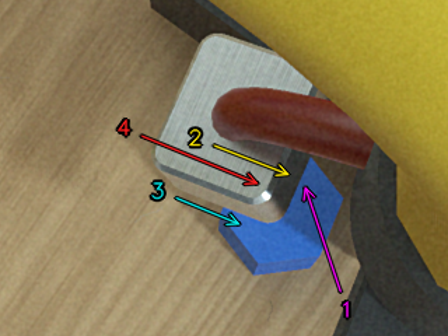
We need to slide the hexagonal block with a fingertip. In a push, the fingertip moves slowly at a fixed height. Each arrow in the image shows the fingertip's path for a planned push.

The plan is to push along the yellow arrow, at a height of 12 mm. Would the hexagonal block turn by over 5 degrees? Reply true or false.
true
